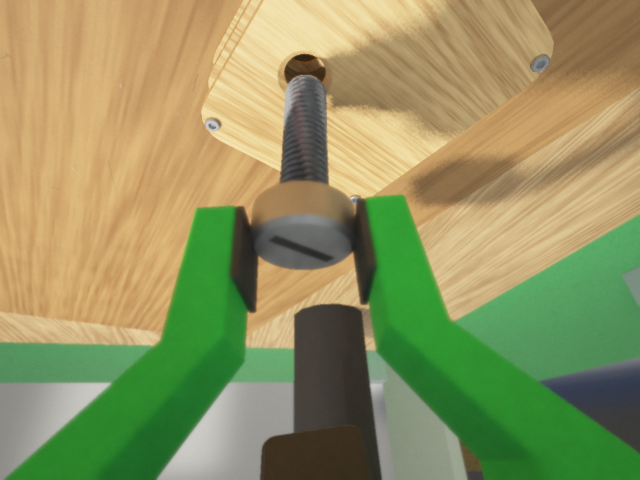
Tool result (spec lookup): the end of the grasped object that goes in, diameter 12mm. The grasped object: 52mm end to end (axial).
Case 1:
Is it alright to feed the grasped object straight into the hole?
Yes. It's lined up and straight, so guide it straight in.
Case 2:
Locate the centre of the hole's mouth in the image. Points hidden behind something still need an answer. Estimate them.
(305, 78)
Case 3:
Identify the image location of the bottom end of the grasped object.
(305, 92)
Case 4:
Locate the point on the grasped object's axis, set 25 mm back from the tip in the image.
(304, 156)
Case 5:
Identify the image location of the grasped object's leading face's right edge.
(325, 92)
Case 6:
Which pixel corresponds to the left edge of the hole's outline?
(284, 78)
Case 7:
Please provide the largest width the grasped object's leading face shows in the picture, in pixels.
40
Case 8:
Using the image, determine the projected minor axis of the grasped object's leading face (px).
35
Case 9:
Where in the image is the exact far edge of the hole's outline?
(305, 96)
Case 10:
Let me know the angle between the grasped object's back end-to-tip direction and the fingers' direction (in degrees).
4.8
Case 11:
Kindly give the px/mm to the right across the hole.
3.3
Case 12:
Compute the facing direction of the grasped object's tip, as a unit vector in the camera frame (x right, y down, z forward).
[-0.01, -0.86, 0.50]
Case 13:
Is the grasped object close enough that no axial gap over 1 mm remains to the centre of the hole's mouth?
no
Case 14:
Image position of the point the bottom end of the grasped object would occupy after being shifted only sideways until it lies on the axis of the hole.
(305, 92)
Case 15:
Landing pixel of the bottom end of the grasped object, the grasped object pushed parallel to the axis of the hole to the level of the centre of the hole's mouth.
(305, 78)
